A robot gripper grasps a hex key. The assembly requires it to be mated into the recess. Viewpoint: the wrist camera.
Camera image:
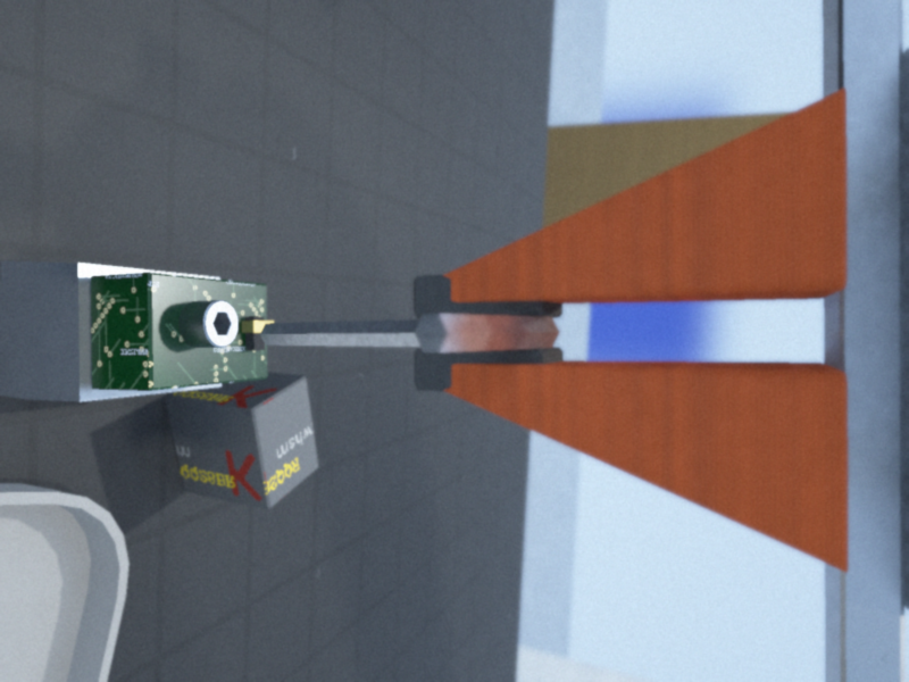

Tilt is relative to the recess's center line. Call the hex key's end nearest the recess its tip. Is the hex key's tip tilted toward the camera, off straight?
No.
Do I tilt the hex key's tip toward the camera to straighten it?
Yes.
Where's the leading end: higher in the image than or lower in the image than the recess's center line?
lower
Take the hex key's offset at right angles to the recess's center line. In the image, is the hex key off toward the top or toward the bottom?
Bottom
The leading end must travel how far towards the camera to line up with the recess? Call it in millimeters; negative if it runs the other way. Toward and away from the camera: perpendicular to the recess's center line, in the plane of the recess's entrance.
-0.5
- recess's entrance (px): (222, 323)
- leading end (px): (269, 334)
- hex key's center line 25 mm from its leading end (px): (354, 333)
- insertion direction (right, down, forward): [-0.92, 0.01, 0.39]
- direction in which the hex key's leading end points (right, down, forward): [-0.77, 0.00, 0.64]
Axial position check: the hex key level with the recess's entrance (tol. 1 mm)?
no
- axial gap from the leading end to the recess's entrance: 12.4 mm
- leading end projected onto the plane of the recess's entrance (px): (221, 334)
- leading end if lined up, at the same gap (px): (271, 322)
